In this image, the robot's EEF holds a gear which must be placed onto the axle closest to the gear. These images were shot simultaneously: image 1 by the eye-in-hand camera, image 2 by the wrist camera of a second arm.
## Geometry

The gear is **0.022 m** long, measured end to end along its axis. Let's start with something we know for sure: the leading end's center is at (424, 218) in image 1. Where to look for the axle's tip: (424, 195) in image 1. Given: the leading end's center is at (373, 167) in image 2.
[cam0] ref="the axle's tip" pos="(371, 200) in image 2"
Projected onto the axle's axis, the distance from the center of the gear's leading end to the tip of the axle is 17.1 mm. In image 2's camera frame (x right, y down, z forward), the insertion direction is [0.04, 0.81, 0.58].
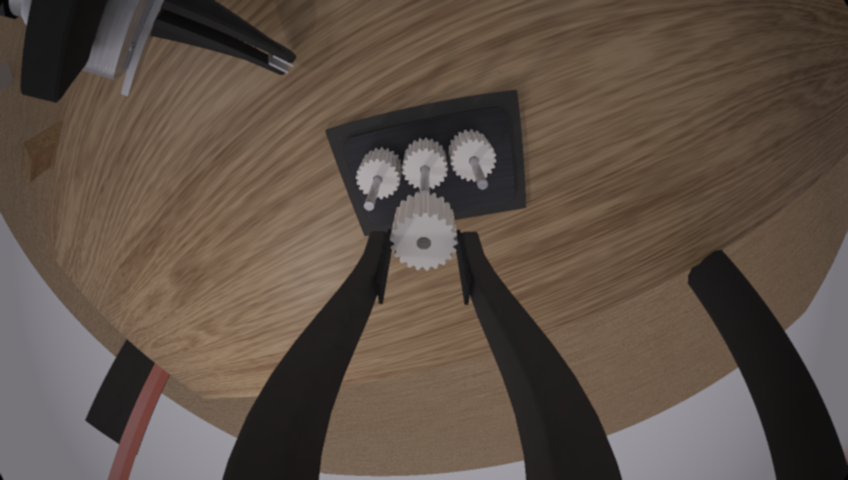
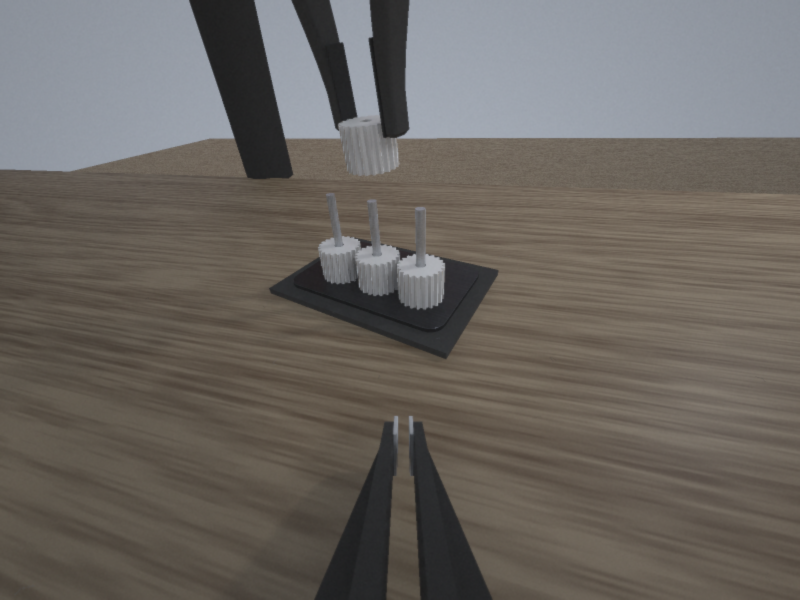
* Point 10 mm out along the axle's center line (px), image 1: (424, 204)
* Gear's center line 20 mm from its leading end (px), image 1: (423, 241)

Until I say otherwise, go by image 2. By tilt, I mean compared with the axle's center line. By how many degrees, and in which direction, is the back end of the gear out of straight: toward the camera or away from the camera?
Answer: 4°, toward the camera

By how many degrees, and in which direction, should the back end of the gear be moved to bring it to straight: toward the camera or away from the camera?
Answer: 4°, away from the camera
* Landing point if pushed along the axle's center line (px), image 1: (424, 201)
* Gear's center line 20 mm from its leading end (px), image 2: (366, 124)

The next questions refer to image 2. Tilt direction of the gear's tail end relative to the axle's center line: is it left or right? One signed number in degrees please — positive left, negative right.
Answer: 4
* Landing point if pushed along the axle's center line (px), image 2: (376, 199)

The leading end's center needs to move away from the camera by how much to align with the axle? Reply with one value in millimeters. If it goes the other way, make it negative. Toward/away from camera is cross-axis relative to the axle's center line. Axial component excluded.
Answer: -2
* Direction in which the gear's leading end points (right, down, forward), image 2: [0.10, 0.77, 0.63]
